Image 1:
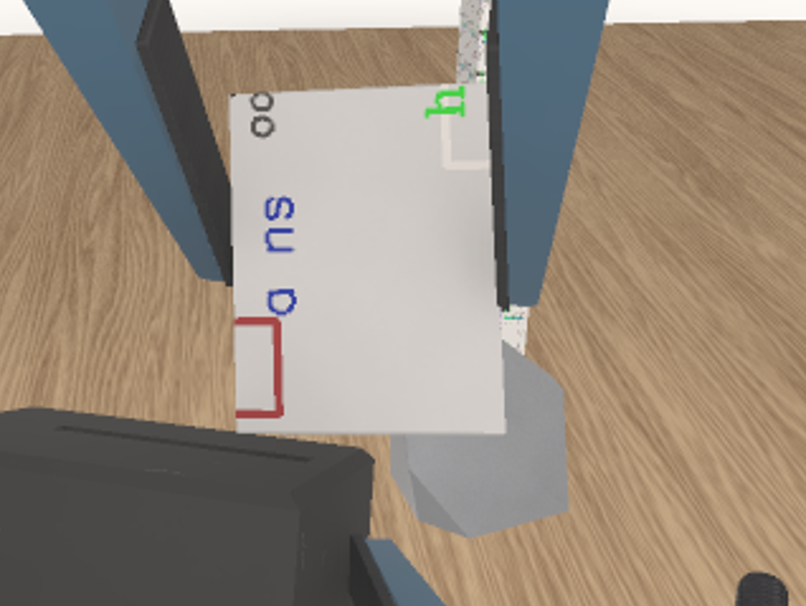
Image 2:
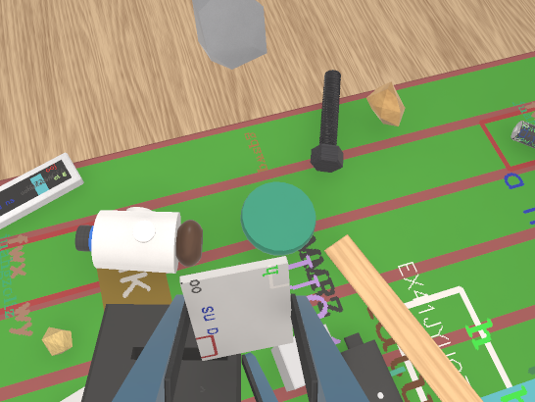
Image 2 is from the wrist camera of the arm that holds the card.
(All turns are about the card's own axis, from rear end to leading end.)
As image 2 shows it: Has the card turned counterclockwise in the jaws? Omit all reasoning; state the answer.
Yes
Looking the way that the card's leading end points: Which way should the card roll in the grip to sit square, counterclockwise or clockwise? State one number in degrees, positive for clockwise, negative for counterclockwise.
9
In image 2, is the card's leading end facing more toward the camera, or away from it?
Away
